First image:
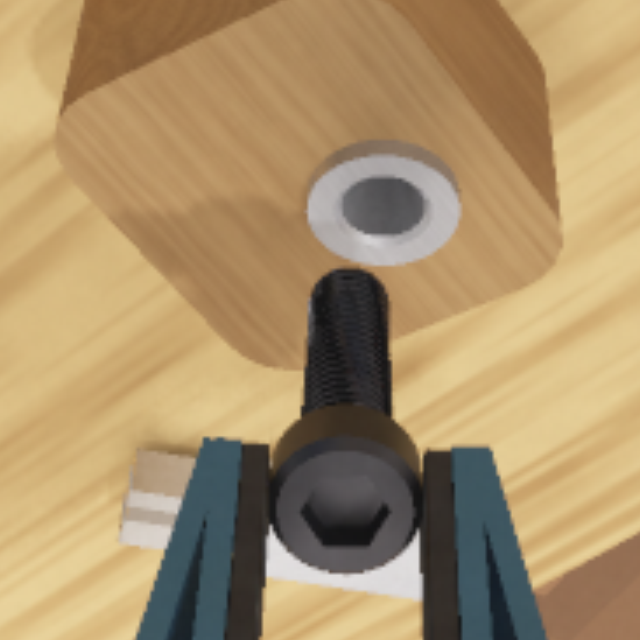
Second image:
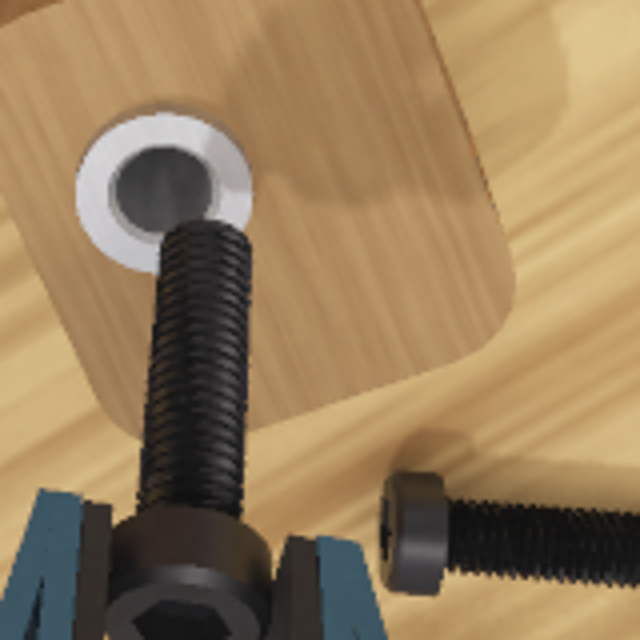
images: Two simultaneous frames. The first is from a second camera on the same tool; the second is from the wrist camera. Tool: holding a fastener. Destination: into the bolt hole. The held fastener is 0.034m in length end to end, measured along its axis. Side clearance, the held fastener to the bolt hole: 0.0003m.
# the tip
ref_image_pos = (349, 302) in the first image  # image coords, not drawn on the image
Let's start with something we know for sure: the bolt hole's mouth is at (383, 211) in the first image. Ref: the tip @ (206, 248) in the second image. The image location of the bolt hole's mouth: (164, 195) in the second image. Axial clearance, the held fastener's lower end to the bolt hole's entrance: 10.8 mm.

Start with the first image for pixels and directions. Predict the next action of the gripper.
Tilt the fastener's back end 20° to the far side, pivoting on its tip. Shift the fastener 3.3 mm right and 1.4 mm to the near side. Then slide it straight in.
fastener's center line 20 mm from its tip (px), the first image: (347, 413)
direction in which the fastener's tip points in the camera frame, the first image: [0.01, -0.24, 0.97]
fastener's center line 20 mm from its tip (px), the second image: (193, 453)
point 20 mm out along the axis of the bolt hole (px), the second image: (164, 316)
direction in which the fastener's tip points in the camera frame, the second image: [0.06, -0.61, 0.79]
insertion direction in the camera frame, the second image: [-0.01, -0.31, 0.95]
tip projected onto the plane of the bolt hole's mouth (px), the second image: (203, 187)
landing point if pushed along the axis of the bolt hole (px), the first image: (351, 221)
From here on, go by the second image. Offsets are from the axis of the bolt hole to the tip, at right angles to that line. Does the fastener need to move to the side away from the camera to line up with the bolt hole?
Yes
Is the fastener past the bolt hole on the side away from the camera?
No
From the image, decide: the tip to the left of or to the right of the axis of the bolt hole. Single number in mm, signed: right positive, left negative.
3.5
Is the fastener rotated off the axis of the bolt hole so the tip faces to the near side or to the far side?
near side
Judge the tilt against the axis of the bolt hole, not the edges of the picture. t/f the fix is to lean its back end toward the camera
true
